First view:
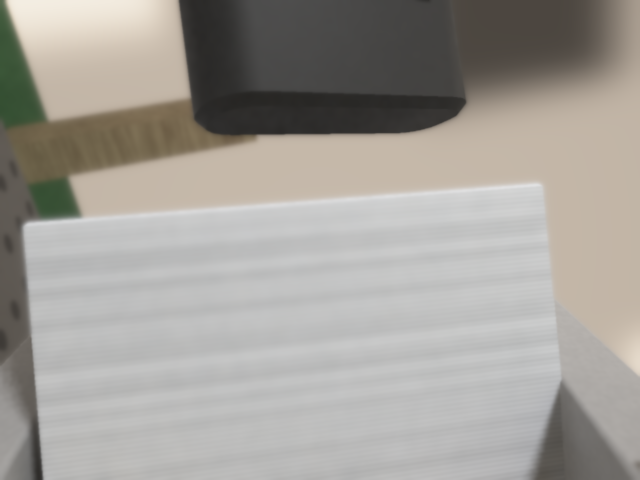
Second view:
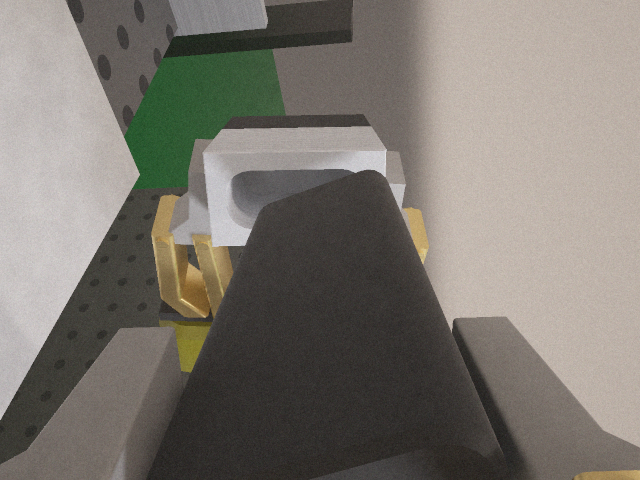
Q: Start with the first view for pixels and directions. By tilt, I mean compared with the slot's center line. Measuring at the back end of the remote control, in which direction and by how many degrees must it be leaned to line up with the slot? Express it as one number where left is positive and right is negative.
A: -2.7°

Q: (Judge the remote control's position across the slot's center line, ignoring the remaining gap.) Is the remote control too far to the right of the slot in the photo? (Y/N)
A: Y

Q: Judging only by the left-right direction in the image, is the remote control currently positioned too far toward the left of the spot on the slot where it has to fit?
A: No

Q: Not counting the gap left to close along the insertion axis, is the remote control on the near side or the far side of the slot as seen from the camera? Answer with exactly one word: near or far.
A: far

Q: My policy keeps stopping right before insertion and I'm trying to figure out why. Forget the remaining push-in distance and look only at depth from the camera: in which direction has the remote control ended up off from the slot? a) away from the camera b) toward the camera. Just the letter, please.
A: a

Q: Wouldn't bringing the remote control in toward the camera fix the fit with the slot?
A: Yes
